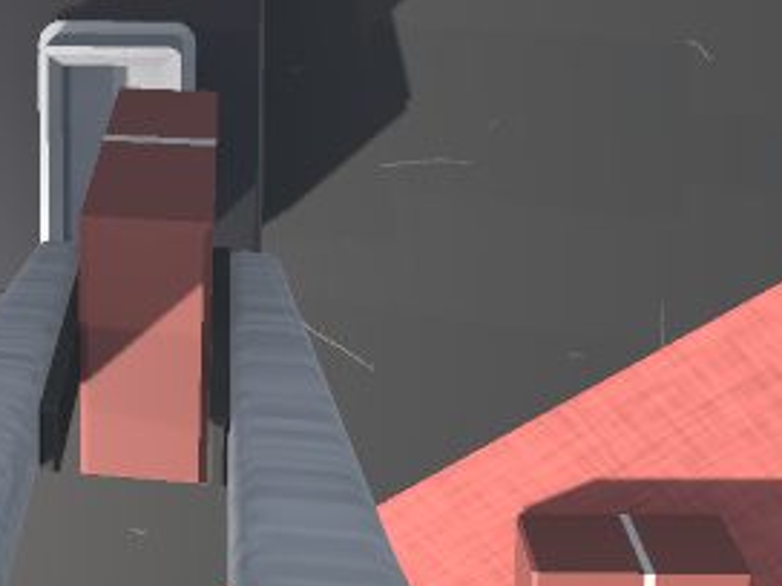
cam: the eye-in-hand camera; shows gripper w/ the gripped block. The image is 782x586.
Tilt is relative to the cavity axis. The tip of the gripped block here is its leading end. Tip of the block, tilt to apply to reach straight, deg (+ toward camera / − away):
-6°

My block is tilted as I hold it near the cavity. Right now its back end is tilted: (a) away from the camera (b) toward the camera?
a

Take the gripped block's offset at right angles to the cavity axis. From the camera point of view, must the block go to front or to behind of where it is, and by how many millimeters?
To behind, 3 mm

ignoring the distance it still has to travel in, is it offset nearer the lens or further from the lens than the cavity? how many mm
nearer the lens, 3 mm

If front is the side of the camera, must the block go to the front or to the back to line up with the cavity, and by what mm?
To the back, 3 mm.

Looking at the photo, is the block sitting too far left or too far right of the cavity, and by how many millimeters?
Too far right, 9 mm

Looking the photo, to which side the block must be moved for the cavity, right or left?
Left
